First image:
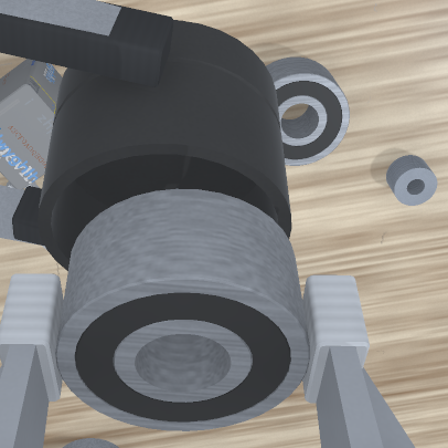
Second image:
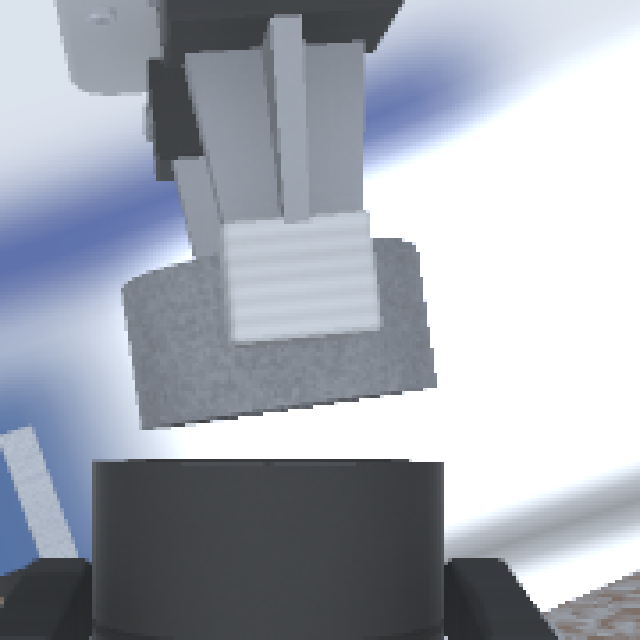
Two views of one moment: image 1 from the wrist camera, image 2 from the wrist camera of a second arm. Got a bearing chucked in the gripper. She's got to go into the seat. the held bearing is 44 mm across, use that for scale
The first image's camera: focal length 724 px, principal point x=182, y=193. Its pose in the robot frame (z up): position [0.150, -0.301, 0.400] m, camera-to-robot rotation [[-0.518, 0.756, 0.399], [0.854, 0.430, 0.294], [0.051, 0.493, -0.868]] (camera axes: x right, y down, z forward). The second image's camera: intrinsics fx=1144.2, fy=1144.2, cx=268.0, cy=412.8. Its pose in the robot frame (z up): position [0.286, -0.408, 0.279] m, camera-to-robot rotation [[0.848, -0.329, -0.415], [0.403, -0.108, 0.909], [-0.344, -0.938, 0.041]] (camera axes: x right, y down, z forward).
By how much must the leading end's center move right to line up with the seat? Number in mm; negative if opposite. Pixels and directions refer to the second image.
-3.1

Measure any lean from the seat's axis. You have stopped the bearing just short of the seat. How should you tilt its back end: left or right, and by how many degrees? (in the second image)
Right, 8°

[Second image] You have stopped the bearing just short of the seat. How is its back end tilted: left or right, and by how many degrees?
Left, 8°

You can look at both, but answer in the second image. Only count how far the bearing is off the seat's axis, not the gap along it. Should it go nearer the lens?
Yes

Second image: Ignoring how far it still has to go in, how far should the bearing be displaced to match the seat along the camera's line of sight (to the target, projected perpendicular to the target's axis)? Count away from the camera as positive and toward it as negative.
-3.9 mm
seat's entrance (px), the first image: x=164, y=232
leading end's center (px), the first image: x=182, y=274
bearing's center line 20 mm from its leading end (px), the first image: x=182, y=359
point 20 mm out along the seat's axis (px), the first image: x=162, y=320
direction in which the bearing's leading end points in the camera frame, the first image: [0.00, -0.66, 0.75]
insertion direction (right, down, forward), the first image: [0.00, -0.76, 0.65]
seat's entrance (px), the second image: x=268, y=460
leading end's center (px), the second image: x=289, y=409
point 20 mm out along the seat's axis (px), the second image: x=268, y=322
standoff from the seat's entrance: 7.6 mm
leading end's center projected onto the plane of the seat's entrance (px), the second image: x=289, y=460
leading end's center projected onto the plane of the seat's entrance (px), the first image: x=182, y=242

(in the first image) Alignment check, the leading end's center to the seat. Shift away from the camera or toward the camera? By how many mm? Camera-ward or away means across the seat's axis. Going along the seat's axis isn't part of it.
toward, 3.5 mm

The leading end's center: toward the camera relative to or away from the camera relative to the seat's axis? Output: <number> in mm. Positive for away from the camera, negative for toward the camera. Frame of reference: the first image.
3.5
